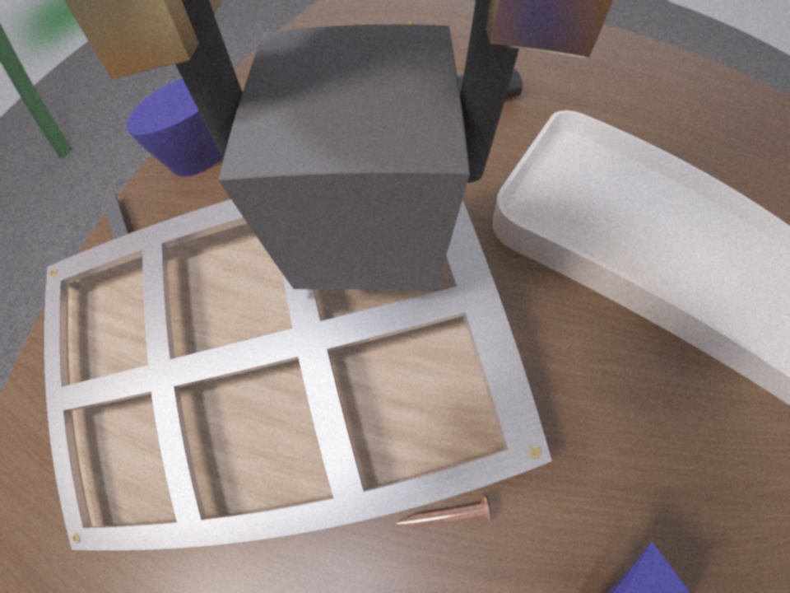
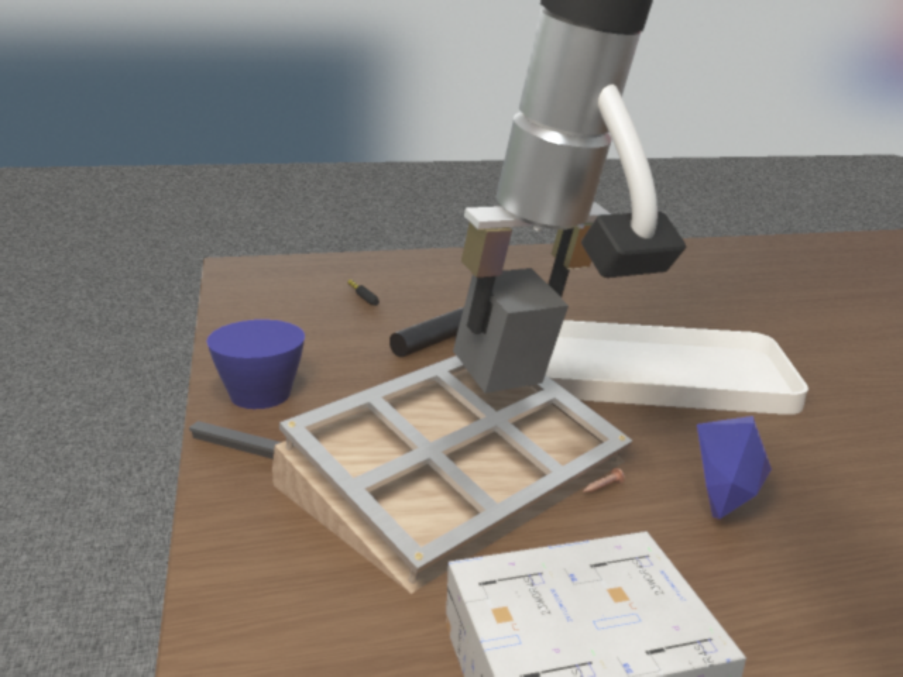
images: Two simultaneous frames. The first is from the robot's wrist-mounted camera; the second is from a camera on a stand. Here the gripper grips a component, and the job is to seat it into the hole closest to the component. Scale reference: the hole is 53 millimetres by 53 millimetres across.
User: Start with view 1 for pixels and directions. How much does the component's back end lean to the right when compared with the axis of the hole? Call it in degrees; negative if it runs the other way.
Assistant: -0.5

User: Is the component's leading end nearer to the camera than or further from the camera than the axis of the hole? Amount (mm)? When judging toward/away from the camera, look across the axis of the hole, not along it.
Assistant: further, 1.0 mm

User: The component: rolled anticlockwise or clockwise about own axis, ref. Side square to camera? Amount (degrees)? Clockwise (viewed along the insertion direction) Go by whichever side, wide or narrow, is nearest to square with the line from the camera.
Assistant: clockwise, 8.7 deg

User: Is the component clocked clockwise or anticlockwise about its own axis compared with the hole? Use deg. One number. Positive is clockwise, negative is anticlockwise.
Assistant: 15.3

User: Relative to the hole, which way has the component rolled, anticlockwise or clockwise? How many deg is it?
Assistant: clockwise, 15.3 deg

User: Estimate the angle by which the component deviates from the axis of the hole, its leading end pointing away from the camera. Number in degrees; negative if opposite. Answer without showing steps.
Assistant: 0.4

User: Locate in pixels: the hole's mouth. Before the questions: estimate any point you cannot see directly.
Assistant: [371, 241]

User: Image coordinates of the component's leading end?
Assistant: [365, 225]

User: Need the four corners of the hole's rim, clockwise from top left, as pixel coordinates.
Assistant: [295, 202], [417, 174], [456, 286], [319, 321]

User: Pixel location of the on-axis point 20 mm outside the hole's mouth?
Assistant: [369, 216]

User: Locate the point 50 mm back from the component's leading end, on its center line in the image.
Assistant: [354, 137]

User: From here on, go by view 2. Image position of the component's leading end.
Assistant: [497, 367]

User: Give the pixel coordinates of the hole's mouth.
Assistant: [496, 380]

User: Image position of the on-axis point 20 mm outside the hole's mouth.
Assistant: [502, 359]

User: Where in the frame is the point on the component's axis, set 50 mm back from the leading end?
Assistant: [513, 311]

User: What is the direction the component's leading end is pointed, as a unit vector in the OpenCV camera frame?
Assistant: [-0.20, 0.81, 0.56]

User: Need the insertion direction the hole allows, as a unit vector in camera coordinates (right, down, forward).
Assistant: [-0.20, 0.81, 0.55]

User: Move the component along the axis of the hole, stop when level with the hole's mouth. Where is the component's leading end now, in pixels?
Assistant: [493, 379]

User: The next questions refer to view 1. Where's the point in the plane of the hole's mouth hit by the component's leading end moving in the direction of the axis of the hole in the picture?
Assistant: [367, 239]

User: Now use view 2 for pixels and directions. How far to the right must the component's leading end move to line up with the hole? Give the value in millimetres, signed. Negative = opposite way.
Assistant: 1.8

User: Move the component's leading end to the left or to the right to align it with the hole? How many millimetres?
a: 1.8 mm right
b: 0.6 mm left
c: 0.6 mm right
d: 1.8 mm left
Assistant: a
